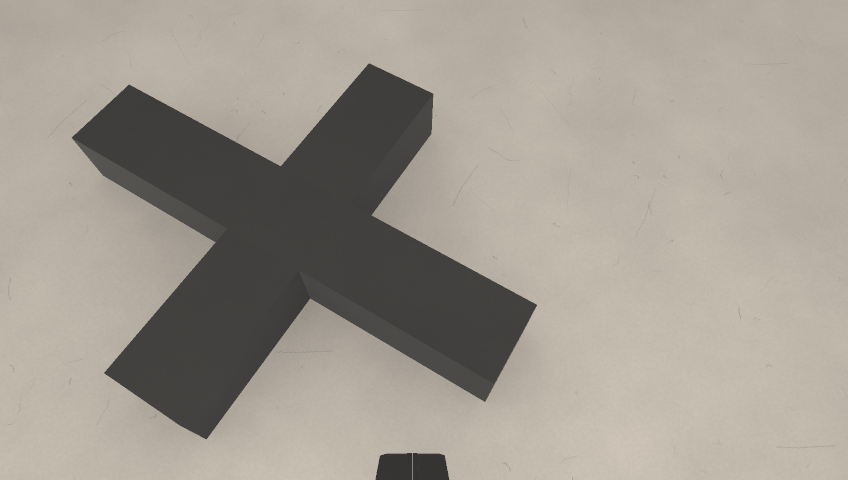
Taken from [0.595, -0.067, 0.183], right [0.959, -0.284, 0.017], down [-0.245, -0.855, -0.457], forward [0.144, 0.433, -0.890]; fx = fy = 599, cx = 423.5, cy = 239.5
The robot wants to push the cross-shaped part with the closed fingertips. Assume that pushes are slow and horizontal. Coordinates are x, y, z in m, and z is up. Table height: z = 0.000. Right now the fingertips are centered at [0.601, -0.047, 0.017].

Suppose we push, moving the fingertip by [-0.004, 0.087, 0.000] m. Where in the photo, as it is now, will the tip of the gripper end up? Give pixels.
[326, 191]

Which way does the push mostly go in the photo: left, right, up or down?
up

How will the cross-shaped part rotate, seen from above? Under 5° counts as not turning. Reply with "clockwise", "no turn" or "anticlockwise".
anticlockwise

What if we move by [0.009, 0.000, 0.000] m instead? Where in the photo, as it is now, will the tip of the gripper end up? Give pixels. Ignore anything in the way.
[443, 449]

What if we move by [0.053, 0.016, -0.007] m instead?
[567, 354]
